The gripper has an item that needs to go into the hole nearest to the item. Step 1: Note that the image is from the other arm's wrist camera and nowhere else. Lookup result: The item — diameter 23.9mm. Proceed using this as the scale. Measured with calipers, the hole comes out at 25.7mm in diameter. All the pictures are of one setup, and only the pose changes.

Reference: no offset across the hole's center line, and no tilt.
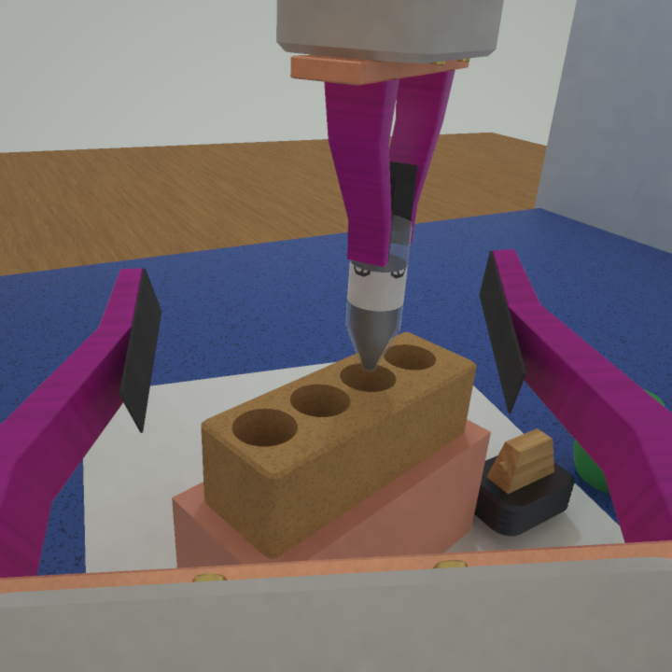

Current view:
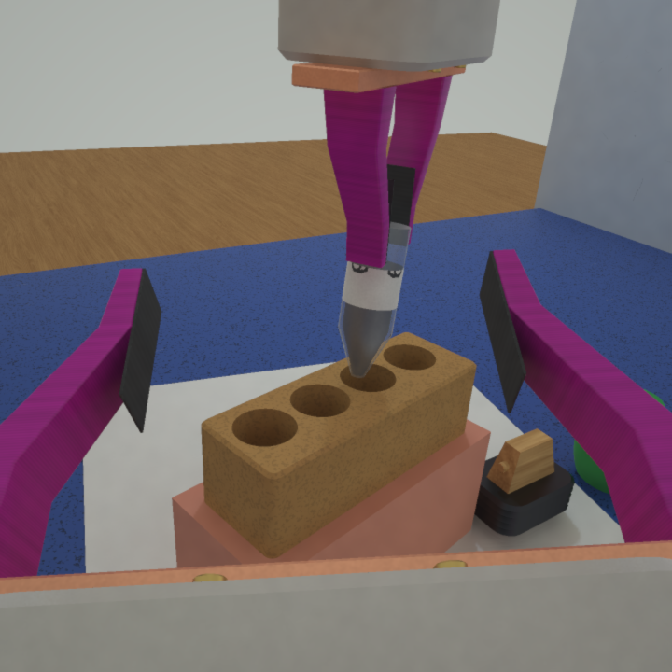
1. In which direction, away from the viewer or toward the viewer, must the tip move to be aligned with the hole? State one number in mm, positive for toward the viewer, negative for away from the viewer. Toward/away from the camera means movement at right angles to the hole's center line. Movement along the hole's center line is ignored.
-4
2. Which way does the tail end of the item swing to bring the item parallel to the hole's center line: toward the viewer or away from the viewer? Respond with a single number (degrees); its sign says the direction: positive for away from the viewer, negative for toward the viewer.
-10
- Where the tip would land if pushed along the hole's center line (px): (357, 380)
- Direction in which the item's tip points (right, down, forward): [-0.14, 0.94, 0.30]

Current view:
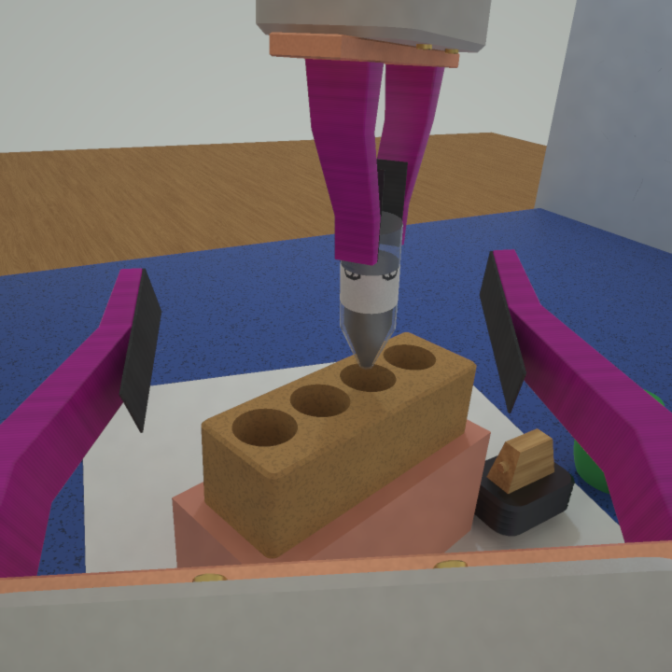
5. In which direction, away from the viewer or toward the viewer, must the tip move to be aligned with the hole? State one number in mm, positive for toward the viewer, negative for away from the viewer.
-3
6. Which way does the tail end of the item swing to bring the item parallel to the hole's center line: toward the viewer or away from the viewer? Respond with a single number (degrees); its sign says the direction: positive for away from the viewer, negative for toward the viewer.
+7
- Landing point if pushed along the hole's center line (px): (364, 380)
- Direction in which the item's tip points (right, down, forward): [-0.01, 0.84, 0.55]

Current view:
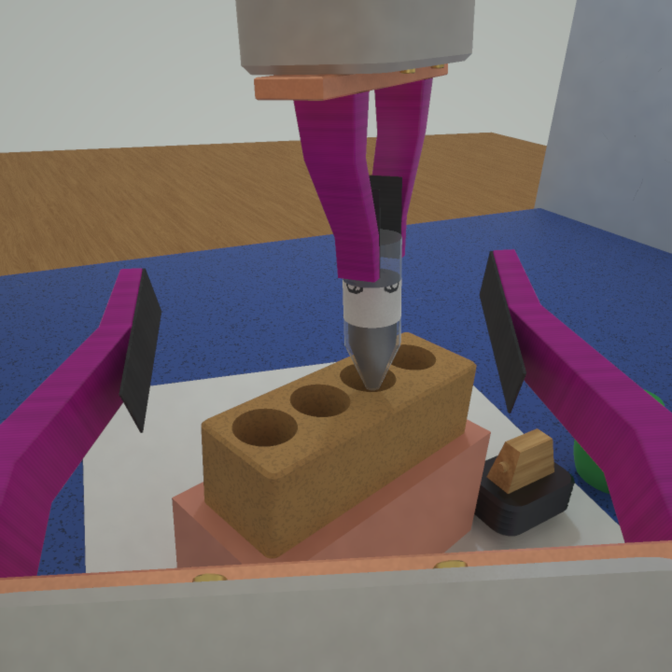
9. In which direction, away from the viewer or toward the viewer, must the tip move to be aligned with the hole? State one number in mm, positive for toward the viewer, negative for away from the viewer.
-9
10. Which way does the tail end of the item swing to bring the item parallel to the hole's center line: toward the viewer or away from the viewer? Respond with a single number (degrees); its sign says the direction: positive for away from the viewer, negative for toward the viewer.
-1
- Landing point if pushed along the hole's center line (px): (372, 387)
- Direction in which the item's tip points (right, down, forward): [0.03, 0.91, 0.42]

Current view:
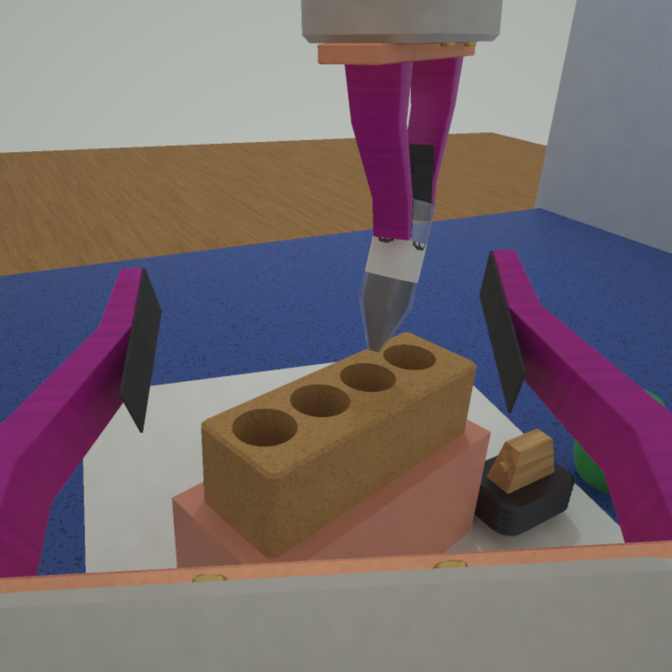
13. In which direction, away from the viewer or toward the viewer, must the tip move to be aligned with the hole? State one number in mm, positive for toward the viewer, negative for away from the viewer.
+5
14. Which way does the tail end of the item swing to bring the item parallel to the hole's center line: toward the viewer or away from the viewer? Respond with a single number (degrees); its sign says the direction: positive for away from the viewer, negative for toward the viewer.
-19
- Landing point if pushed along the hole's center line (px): (372, 372)
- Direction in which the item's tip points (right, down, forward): [-0.22, 0.97, 0.14]
